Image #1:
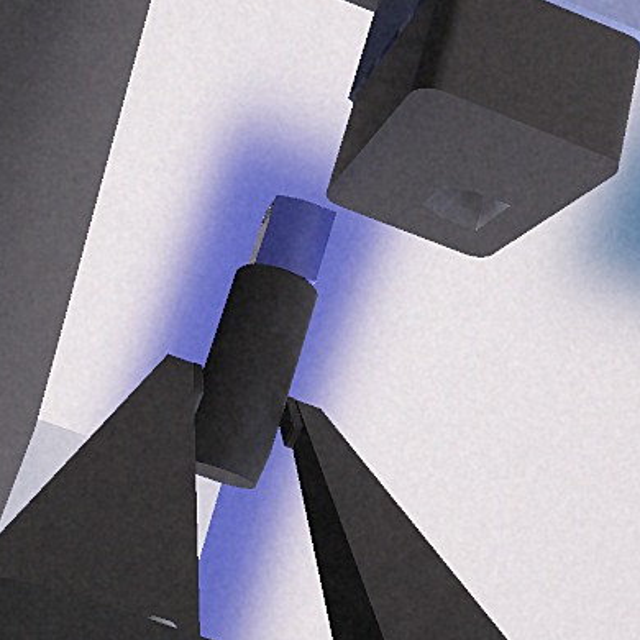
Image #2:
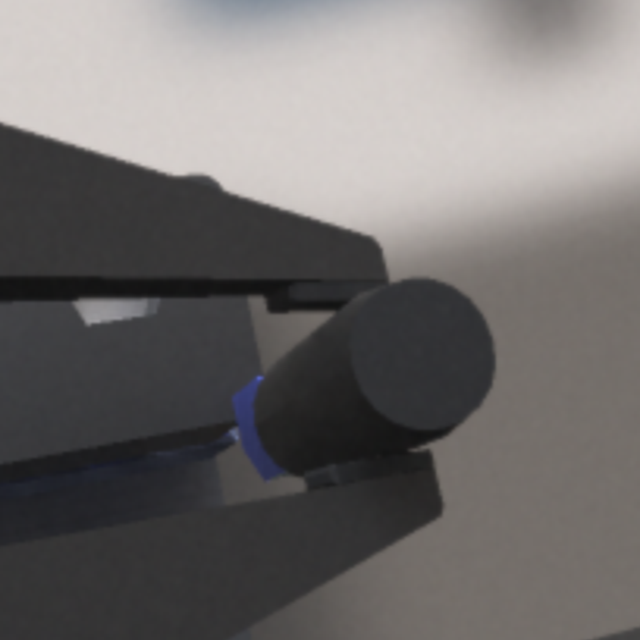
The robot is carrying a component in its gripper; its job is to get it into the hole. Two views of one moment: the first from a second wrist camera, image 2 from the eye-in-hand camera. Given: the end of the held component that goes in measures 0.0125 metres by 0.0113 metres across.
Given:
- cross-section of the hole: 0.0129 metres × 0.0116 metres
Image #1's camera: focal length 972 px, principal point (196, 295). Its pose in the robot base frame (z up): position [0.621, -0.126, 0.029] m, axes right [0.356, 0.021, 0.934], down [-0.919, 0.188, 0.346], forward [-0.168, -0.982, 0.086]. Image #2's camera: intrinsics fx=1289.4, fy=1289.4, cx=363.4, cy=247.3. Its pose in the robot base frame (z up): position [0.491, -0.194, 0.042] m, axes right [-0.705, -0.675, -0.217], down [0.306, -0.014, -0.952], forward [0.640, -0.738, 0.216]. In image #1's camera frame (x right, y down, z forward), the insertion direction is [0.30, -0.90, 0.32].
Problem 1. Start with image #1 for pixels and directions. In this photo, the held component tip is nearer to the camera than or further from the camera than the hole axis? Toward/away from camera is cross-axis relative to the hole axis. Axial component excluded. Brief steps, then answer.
Image #1: leading end at (298, 213), hole at (462, 206)
Image #2: leading end at (287, 431), hole at (113, 276)
Let g be the gap along the axis, d the offset away from image #1's camera, and s the offset to the right in image #1
s ≈ -28.1 mm
In image #1 it looks 7.5 mm out along the axis: 0.89 g + 0.46 d + 0.04 s = 7.5
In image #2 it looks 28.4 mm across the axis (right is positive): 0.65 d - 0.76 s = 28.4
Solving: g = 4.1 mm, d = 10.8 mm
Answer: further
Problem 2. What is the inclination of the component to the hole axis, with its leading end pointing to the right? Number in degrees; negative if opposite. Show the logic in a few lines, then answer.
Leading end at (298, 213)
50 mm back along its center line: (219, 463)
If it were straight, that would be at (221, 464)
The difference has a component of 1.2 px to the left
At about 5.76 px/mm, that's 1.2 / 5.76 = 0.2 mm
Its back end leans asin(0.2 / 50) = 0° that way
Answer: 0
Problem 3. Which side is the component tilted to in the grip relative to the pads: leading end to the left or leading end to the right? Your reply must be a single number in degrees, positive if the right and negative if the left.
0
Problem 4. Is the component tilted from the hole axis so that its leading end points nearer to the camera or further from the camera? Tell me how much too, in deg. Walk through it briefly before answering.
If it were straight, the component would be seen about 65° from end-on
It's seen about 65° from end-on
Its back end leans 65 - 65 = 0°
Answer: 0°
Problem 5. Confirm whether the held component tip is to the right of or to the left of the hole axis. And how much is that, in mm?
28.1 mm left
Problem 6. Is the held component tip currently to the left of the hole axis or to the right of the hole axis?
left
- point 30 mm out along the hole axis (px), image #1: (423, 363)
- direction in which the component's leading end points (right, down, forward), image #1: [0.31, -0.89, 0.33]
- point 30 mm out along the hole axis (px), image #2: (148, 206)
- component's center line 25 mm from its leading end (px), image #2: (341, 400)
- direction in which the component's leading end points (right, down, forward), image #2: [-0.29, 0.27, 0.92]
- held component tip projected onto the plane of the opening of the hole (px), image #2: (279, 435)
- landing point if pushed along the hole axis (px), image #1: (304, 194)
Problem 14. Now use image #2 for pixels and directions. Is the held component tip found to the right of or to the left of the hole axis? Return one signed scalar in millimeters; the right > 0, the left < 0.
22.7
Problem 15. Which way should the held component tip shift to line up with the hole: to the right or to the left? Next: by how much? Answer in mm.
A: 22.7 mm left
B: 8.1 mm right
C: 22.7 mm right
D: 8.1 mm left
A
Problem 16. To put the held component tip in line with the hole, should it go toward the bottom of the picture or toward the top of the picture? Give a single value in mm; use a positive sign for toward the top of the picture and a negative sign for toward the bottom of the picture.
19.9
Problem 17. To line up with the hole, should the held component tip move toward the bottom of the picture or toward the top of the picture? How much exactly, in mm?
19.9 mm up
